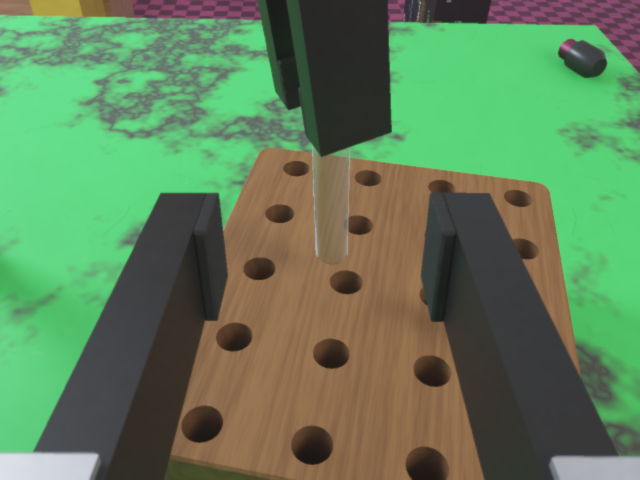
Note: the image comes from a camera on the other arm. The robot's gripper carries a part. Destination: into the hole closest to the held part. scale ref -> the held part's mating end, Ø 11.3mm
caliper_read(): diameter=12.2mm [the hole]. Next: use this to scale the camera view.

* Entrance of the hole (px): (346, 282)
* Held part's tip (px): (331, 253)
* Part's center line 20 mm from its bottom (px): (331, 213)
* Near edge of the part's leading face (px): (330, 264)
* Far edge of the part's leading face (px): (332, 242)
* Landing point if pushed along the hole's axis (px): (330, 280)
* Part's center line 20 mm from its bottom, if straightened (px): (334, 209)
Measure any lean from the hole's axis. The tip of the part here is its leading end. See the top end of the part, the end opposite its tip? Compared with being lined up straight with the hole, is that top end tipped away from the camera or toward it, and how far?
Toward the camera, 5.0 degrees.
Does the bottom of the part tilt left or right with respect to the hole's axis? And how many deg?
Right, 2.6°
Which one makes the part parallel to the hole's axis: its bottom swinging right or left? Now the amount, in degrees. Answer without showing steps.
Left, 2.6°
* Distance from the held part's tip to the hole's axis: 6.0 mm
